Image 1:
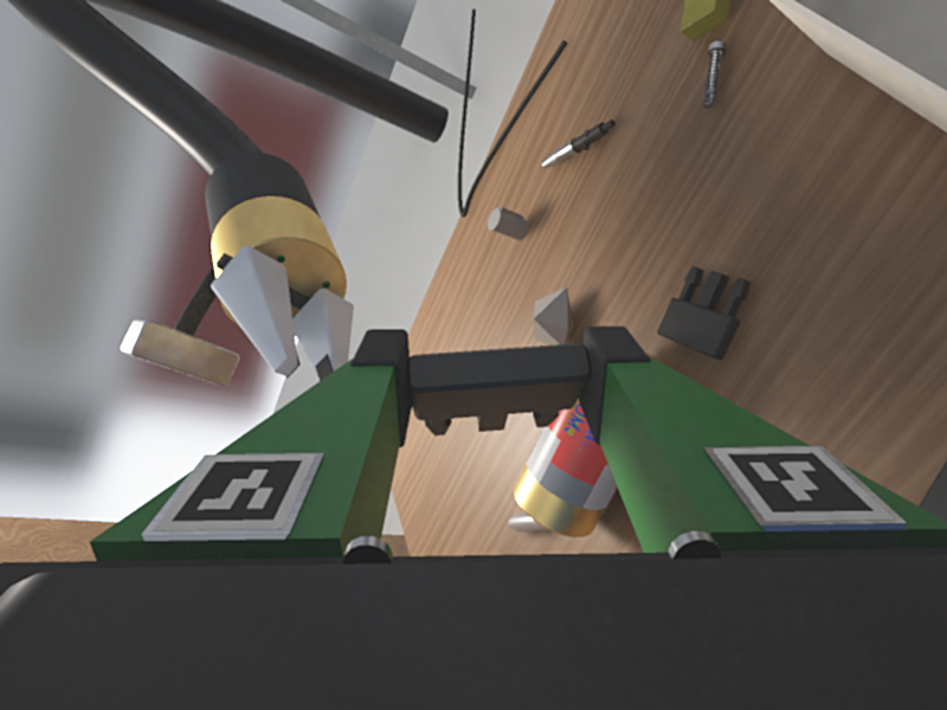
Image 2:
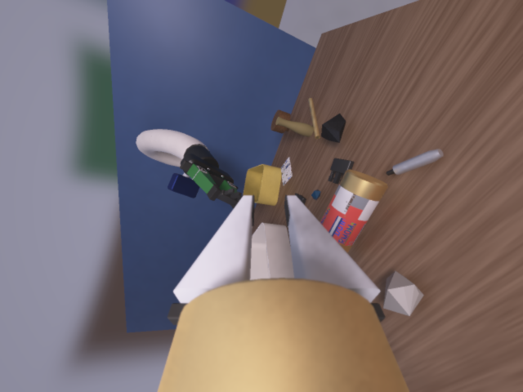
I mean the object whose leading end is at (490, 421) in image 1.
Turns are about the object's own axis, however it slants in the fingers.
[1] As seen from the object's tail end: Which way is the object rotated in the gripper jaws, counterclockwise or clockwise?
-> Counterclockwise
